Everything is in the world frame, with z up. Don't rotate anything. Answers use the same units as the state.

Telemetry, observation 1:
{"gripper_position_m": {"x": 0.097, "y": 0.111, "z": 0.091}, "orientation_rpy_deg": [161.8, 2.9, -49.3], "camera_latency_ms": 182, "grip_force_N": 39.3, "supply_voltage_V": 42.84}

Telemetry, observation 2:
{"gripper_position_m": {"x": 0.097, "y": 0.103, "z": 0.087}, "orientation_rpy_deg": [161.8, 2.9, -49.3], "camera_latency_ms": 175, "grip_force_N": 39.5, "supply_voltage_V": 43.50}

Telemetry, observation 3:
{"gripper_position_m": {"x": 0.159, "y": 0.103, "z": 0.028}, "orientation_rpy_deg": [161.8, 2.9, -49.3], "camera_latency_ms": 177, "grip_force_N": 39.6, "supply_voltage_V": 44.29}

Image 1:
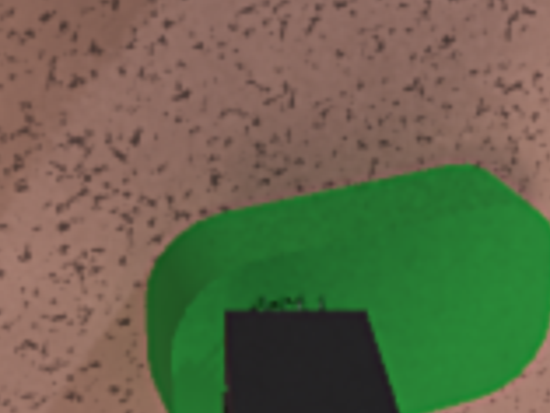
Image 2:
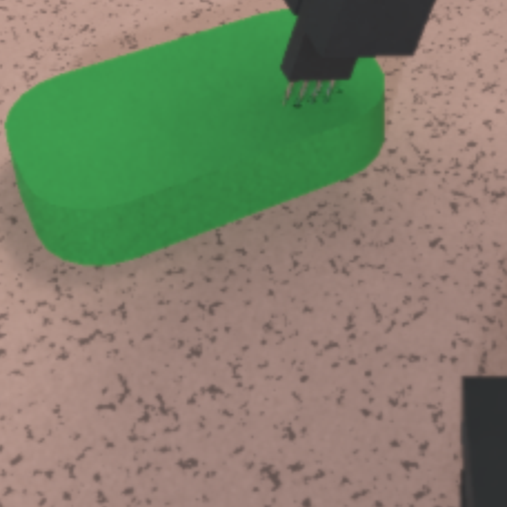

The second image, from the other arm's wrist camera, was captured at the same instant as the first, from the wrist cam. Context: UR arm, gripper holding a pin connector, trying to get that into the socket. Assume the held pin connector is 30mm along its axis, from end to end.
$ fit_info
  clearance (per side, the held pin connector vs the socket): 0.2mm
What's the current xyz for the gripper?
{"x": 0.159, "y": 0.103, "z": 0.028}

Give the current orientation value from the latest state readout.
[161.8, 2.9, -49.3]

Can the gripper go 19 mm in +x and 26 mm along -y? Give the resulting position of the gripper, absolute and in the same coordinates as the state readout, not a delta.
{"x": 0.178, "y": 0.077, "z": 0.028}
